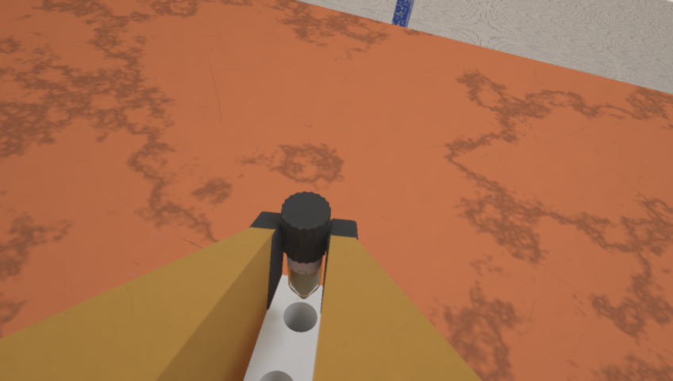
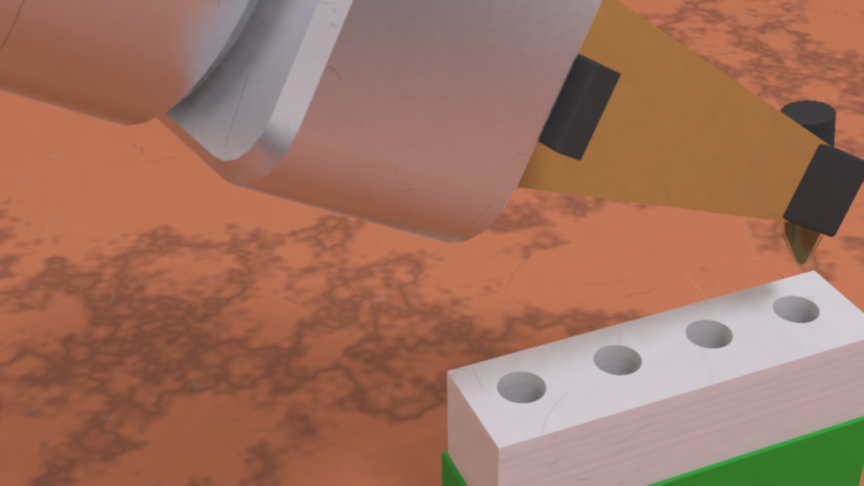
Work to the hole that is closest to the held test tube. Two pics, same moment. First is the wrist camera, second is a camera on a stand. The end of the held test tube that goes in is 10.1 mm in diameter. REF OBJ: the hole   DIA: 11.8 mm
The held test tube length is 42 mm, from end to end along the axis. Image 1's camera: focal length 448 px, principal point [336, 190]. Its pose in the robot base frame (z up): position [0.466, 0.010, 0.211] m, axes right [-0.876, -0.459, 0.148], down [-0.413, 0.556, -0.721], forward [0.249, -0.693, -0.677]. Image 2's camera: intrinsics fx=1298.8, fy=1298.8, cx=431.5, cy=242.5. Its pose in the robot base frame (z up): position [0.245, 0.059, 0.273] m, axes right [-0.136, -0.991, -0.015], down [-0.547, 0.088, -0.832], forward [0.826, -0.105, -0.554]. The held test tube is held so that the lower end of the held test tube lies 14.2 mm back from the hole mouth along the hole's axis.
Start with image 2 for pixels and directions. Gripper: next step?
Tilt the held test tube's back end 6° right, pivoting on its lower end. Shift the held test tube 0.001 m right and 0.001 m to the far side. Then push it straight in.
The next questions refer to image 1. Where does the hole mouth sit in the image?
[300, 316]
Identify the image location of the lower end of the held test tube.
[303, 295]
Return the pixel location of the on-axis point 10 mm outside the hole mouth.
[303, 300]
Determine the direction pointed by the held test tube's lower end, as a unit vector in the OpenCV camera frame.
[-0.07, 0.68, 0.73]
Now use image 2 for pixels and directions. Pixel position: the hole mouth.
[796, 309]
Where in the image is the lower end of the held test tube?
[801, 264]
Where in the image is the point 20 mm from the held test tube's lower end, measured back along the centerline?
[804, 195]
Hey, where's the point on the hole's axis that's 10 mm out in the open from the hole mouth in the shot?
[801, 277]
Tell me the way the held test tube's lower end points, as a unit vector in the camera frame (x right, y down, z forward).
[0.11, 0.84, 0.53]
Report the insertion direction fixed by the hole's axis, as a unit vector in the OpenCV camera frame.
[0.01, 0.83, 0.55]
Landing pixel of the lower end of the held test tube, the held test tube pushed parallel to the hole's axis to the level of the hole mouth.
[793, 310]
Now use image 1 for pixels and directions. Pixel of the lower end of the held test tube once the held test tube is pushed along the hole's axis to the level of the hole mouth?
[299, 319]
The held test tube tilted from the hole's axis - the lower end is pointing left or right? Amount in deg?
4° right
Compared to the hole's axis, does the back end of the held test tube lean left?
yes
